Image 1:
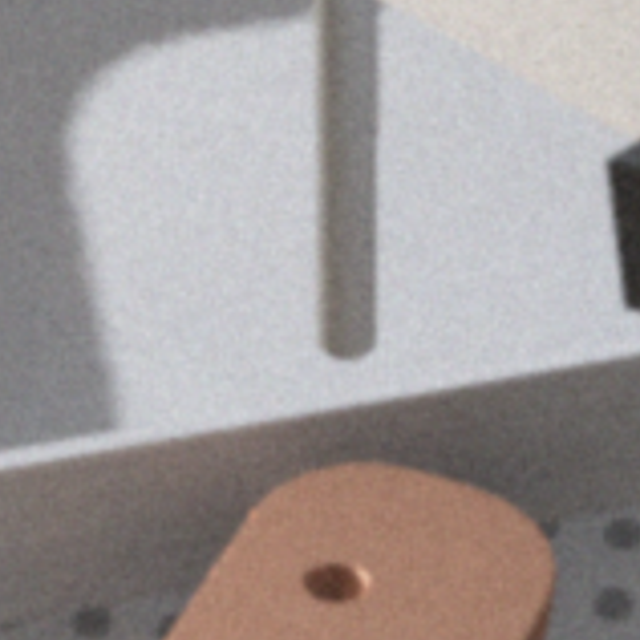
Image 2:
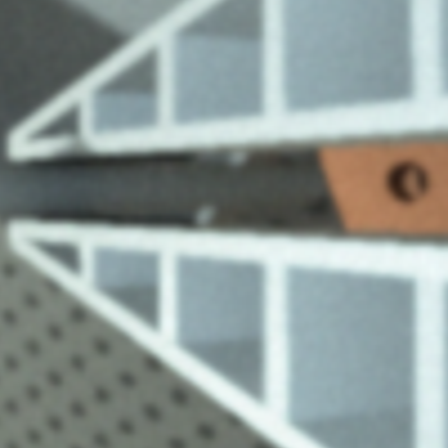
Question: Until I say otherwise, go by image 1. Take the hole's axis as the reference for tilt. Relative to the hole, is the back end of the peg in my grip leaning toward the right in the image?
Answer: No

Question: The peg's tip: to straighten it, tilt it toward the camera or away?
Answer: Away, by 2°.
